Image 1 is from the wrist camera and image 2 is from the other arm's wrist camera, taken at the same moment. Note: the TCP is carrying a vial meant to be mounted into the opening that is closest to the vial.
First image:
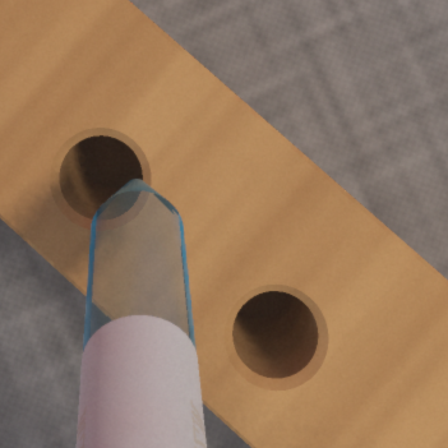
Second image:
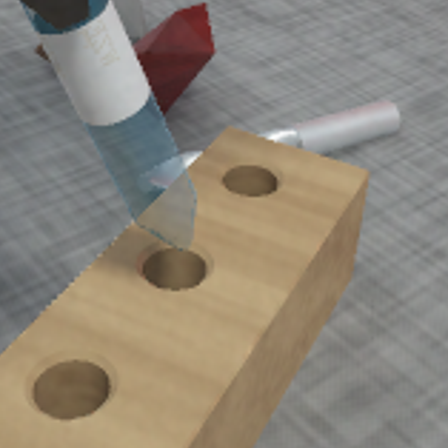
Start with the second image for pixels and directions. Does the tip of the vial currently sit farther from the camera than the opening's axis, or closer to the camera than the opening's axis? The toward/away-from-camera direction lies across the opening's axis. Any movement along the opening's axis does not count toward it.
Closer
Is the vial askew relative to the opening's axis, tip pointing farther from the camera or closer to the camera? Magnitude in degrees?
Farther, 7 degrees
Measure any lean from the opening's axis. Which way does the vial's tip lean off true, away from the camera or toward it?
Away
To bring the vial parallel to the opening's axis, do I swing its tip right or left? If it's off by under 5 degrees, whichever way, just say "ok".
Left
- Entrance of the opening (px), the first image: (100,179)
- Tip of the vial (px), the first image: (136,188)
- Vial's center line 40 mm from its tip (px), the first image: (140,419)
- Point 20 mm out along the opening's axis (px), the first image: (88,205)
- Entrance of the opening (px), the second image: (175,263)
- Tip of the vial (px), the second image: (183,244)
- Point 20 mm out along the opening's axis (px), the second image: (178,173)
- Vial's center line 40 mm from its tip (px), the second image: (96,63)
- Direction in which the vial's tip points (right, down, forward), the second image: [0.25, 0.74, 0.63]
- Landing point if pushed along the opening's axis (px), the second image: (182,282)
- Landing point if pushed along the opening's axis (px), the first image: (138,178)
